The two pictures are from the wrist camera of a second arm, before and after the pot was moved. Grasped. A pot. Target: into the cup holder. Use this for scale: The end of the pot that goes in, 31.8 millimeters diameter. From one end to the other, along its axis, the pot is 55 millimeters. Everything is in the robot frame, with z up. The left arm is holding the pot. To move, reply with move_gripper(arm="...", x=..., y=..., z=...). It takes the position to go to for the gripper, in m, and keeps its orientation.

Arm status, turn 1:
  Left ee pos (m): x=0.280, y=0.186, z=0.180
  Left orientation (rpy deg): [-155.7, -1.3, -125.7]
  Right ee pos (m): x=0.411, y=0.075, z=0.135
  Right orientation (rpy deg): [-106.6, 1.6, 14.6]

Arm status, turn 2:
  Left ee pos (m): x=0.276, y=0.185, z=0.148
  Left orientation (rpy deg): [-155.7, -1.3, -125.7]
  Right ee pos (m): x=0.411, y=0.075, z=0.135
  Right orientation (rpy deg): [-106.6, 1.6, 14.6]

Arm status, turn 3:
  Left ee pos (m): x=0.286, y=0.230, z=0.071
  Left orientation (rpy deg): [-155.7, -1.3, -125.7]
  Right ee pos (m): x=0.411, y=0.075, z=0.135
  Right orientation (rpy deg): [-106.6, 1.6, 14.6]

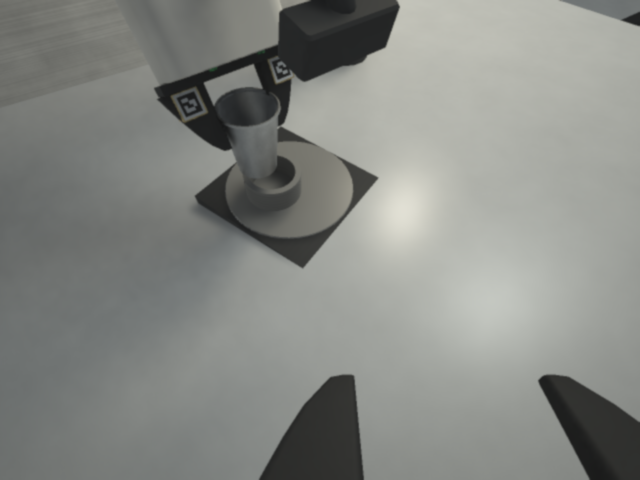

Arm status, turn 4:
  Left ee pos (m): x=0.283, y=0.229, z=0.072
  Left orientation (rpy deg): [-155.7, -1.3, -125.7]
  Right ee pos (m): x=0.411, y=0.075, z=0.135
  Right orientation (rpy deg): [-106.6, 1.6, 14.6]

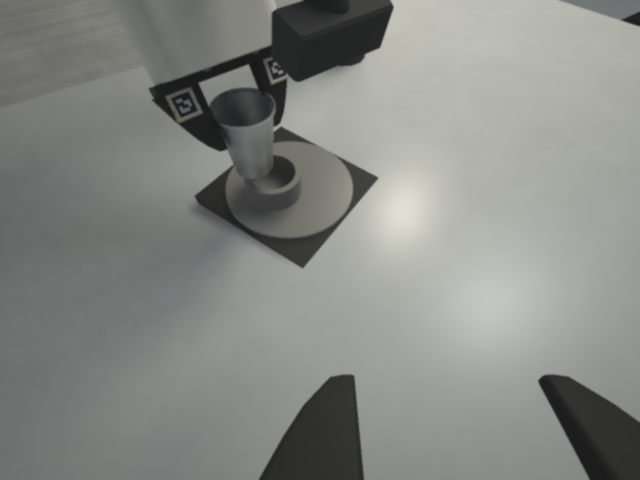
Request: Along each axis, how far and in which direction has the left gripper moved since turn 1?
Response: x=0.003, y=0.043, z=-0.108

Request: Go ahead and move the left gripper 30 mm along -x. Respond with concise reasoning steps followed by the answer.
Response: Now at x=0.283, y=0.229, z=0.072
Move by x=-0.030, y=0.000, z=0.000
x: 0.283 - 0.030 = 0.253
y: 0.229 + 0.000 = 0.229
z: 0.072 + 0.000 = 0.072
=> move_gripper(arm="left", x=0.253, y=0.229, z=0.072)
